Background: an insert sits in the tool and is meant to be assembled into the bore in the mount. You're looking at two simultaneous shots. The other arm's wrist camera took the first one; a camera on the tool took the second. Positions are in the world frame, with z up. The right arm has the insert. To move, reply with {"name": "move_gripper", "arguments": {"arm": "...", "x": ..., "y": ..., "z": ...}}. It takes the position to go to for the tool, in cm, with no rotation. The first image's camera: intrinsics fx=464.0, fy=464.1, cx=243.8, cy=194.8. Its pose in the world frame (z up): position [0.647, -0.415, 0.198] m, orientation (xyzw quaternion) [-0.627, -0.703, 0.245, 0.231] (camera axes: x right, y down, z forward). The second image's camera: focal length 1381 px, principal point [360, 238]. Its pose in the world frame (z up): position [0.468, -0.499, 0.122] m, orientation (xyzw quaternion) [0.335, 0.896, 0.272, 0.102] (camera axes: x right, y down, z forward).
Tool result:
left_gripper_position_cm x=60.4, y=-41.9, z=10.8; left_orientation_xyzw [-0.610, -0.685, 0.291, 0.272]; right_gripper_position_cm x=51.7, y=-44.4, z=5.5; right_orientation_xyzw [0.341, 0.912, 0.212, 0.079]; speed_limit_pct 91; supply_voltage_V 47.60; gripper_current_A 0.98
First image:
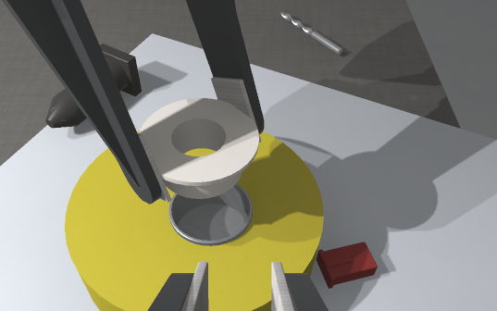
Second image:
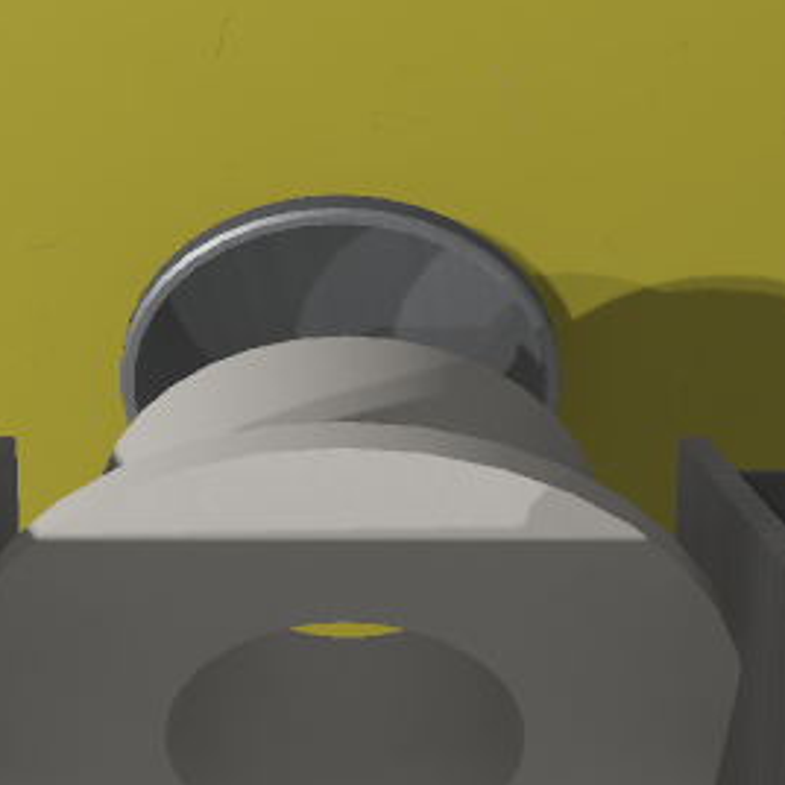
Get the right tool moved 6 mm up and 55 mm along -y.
{"name": "move_gripper", "arguments": {"arm": "right", "x": 51.7, "y": -49.9, "z": 6.1}}
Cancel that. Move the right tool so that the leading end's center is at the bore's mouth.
{"name": "move_gripper", "arguments": {"arm": "right", "x": 52.2, "y": -44.0, "z": 3.3}}
